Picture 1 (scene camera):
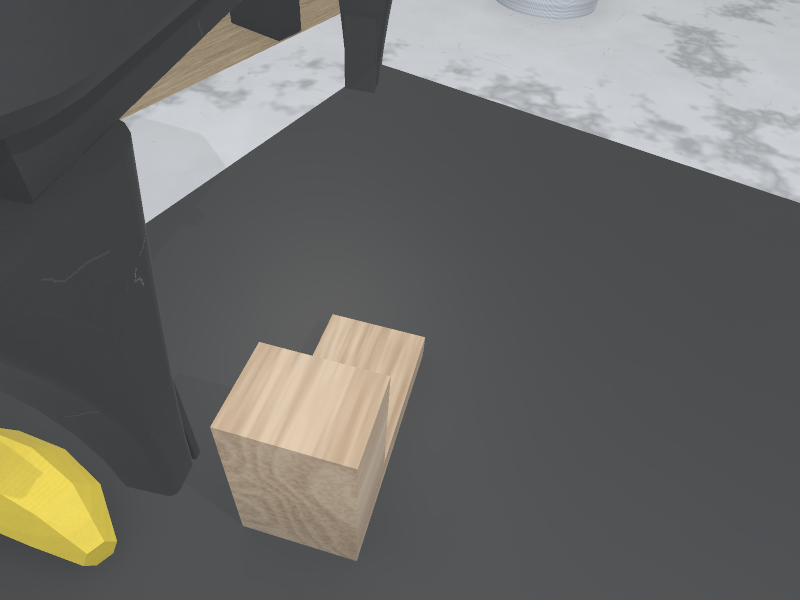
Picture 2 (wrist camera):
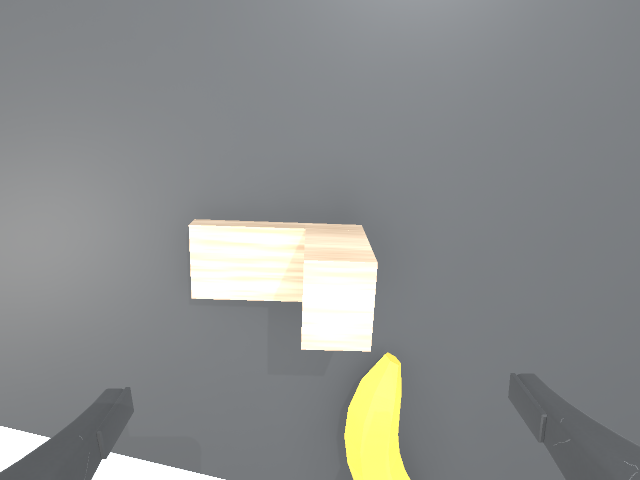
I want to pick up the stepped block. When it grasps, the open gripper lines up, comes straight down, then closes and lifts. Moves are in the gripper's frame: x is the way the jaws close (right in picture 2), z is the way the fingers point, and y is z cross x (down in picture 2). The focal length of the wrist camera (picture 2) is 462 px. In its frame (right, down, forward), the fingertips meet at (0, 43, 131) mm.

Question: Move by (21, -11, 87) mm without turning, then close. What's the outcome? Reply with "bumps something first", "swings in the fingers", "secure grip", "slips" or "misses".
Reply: secure grip
